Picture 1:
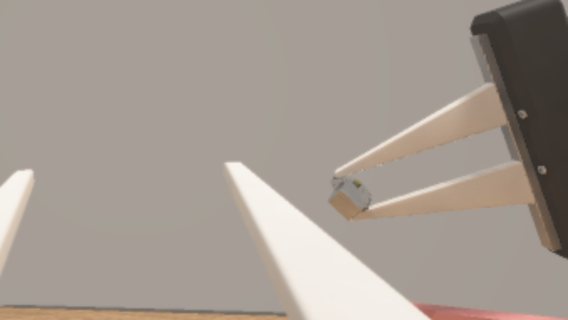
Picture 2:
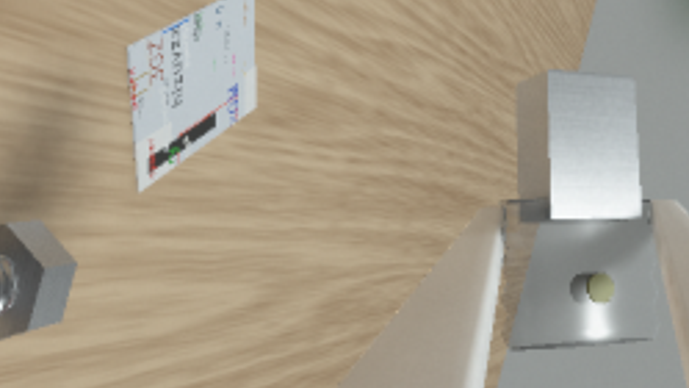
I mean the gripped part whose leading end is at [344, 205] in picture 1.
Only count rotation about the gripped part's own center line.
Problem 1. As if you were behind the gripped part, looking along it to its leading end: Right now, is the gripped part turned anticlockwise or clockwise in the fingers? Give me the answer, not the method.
clockwise

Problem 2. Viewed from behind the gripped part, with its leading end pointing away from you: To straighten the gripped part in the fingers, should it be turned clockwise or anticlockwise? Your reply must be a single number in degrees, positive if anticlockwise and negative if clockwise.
+29

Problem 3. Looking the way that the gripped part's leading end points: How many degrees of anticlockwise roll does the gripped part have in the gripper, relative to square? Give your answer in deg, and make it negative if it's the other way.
-29

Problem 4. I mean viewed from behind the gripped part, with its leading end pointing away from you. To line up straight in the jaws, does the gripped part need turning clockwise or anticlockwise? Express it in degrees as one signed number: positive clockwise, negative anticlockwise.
-29
